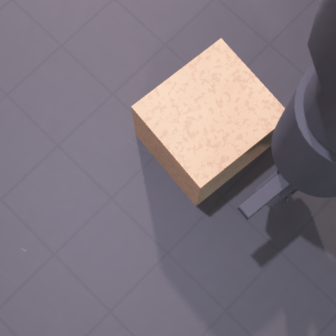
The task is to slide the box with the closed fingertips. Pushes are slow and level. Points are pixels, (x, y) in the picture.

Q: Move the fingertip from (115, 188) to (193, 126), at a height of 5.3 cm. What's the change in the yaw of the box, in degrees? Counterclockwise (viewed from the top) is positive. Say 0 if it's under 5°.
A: 0

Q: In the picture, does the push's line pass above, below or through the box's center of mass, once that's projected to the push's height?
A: Through it

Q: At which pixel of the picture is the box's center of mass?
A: (207, 125)

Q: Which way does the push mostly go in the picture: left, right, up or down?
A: right
